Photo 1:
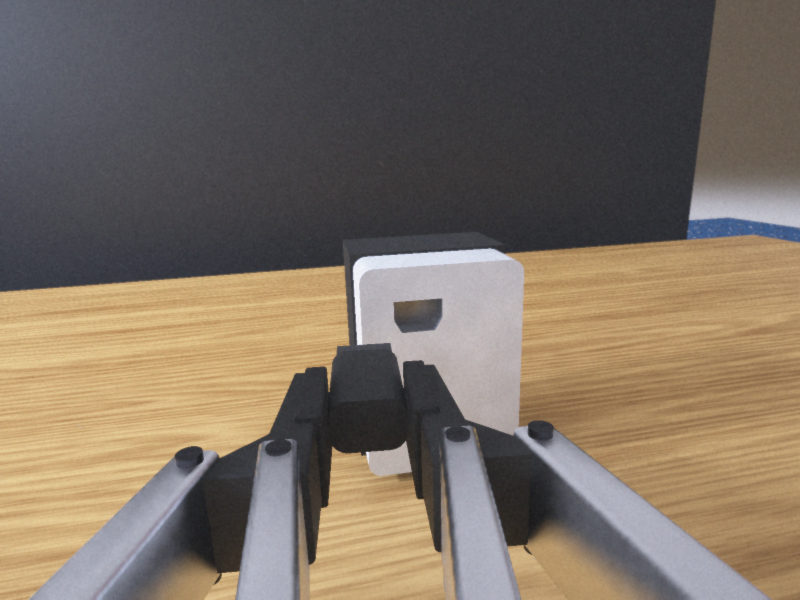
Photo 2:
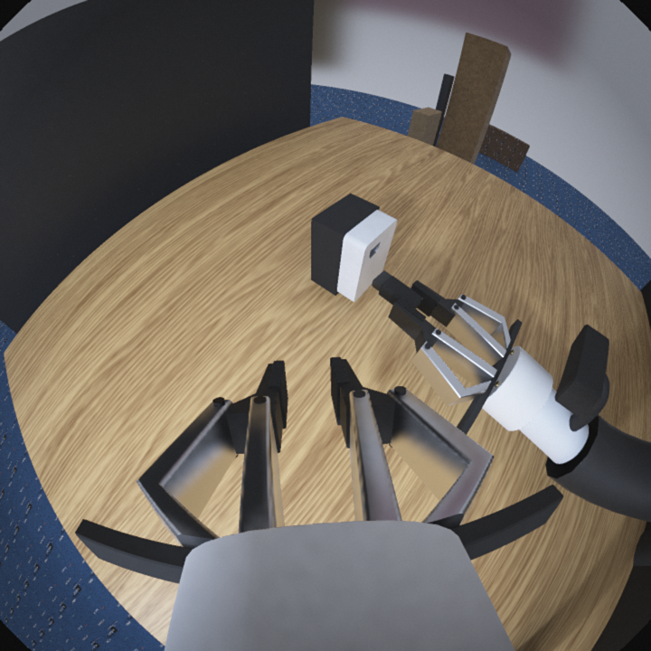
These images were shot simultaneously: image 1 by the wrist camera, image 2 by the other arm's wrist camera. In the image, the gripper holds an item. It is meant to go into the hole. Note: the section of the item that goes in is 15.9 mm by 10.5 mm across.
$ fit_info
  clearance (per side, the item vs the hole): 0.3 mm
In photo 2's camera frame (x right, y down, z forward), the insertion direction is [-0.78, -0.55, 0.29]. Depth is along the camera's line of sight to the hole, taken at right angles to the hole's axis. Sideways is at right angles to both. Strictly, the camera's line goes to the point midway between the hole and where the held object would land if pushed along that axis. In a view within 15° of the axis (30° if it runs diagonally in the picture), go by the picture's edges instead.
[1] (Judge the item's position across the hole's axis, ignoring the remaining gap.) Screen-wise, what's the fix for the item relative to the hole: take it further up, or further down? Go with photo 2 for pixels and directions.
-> Take it further up on the screen.
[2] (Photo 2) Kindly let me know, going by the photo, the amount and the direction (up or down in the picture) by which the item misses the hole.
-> Down, 20 mm
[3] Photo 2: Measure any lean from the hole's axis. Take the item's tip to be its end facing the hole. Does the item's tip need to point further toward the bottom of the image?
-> Yes
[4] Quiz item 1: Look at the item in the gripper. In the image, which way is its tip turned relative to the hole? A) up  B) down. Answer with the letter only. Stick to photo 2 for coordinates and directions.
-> A
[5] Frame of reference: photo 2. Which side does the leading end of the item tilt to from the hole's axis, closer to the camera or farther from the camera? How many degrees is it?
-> 4° farther
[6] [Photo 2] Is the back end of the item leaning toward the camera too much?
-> Yes
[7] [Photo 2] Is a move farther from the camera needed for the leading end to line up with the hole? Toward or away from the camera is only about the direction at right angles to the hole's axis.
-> Yes
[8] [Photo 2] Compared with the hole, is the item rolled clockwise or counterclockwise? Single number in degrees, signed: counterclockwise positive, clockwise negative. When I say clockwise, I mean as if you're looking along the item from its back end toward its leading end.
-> 0
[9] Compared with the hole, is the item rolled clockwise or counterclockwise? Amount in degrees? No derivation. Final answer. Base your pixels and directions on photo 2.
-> 0°
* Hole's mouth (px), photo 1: (418, 316)
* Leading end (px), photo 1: (364, 360)
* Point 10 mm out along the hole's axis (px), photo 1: (425, 325)
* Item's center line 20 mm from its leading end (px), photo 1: (366, 389)
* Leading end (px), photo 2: (377, 279)
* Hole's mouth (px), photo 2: (374, 250)
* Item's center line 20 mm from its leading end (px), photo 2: (396, 292)
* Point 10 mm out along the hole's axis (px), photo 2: (384, 256)
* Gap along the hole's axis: 17 mm
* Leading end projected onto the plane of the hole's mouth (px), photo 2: (360, 268)
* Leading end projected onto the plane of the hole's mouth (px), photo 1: (359, 340)
